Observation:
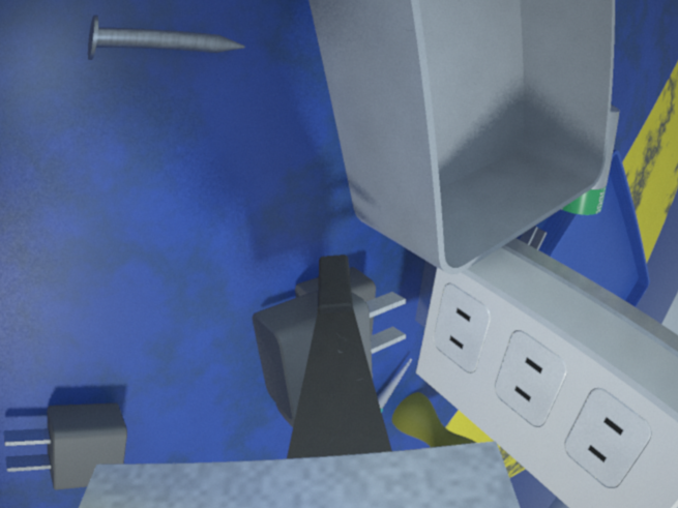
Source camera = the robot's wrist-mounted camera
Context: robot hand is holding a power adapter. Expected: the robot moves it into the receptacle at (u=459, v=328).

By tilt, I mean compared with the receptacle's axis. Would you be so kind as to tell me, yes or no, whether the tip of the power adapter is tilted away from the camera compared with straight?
No
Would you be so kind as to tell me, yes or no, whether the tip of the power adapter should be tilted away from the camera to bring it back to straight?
Yes
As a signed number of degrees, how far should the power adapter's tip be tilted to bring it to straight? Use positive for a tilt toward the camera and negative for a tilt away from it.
-4°
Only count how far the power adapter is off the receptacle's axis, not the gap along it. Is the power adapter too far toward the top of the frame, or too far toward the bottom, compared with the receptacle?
Too far toward the top
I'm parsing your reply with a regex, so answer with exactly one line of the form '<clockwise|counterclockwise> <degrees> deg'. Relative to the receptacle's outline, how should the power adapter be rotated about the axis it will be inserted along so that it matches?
clockwise 7 deg
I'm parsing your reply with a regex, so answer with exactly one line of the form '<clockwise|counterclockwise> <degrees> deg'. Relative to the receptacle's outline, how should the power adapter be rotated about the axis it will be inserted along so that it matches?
clockwise 7 deg
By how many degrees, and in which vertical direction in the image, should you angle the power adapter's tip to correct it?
3° down
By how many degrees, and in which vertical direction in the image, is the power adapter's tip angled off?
3° up
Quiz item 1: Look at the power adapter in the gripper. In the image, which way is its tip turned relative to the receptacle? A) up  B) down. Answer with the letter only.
A
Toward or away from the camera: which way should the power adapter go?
Away from the camera
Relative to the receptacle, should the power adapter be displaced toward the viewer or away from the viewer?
Away from the viewer
